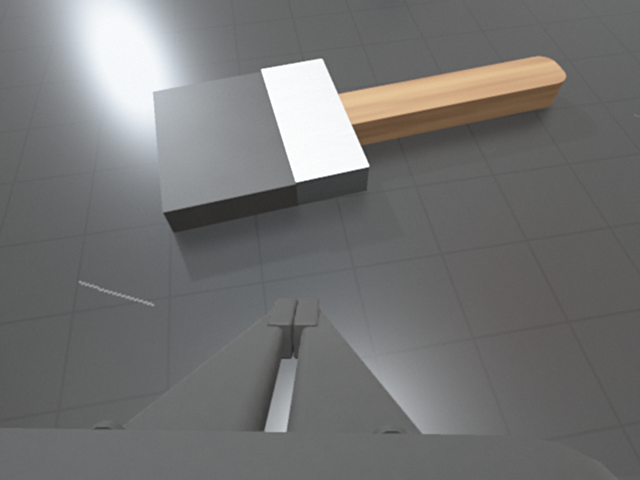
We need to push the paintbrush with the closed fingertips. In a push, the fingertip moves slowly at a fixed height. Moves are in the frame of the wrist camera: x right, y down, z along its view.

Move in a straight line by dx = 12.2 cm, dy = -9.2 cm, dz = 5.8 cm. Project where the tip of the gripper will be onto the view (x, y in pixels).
(590, 76)

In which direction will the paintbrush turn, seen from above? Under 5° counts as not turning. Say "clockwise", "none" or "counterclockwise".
none
